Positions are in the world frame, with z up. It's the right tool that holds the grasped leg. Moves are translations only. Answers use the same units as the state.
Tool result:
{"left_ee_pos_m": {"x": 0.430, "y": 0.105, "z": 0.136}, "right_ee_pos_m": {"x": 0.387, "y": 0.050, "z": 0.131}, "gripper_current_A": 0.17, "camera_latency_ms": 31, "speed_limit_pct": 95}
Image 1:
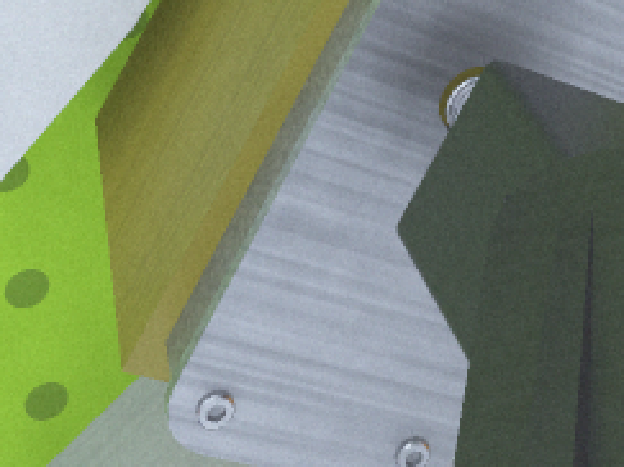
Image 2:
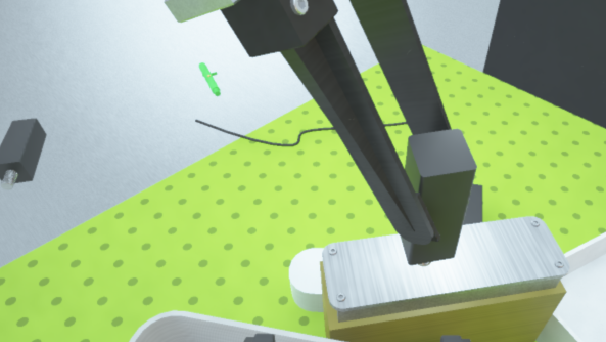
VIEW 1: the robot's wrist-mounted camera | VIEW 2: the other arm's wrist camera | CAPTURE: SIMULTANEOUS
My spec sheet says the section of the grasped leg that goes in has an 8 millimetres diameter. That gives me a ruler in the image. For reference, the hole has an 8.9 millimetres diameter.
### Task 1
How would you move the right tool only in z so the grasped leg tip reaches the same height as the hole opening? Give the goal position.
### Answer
{"x": 0.387, "y": 0.050, "z": 0.130}
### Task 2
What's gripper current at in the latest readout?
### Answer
0.17 A
